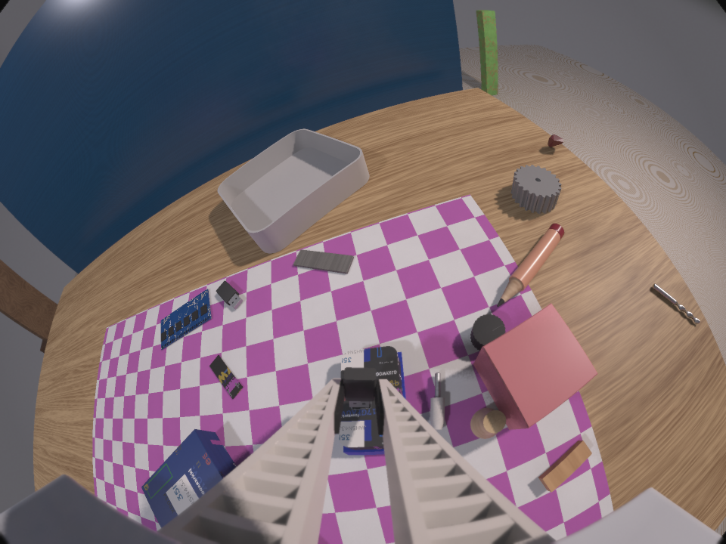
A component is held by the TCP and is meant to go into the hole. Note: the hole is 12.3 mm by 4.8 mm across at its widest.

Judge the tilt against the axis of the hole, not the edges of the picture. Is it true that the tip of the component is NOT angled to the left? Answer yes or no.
no
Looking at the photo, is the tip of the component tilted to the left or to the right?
To the left.
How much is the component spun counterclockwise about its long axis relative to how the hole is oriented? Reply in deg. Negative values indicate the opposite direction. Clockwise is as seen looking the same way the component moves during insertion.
0
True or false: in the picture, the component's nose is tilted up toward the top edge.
False
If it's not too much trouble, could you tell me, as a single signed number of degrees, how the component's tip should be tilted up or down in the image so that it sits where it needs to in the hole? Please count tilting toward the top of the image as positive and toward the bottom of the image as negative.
+8°
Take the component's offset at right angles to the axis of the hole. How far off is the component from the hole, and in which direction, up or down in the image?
1.7 mm down
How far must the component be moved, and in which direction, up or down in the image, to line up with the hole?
1.7 mm up
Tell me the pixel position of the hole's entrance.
[361, 405]
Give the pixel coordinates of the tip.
[359, 404]
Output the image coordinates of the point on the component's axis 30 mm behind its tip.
[359, 381]
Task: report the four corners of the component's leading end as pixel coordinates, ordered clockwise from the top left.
[349, 400], [369, 401], [369, 407], [349, 407]
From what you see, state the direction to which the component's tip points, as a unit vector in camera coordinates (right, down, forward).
[-0.02, 0.78, 0.62]
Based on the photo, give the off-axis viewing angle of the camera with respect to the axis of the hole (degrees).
21°
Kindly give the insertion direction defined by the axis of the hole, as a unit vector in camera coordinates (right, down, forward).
[0.24, 0.67, 0.71]
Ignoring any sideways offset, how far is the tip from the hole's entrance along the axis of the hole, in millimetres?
7.8 mm
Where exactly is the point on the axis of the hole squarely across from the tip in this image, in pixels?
[358, 401]
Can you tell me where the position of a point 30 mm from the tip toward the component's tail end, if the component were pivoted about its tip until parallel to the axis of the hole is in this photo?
[344, 388]
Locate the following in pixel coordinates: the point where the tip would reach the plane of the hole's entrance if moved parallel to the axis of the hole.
[362, 407]
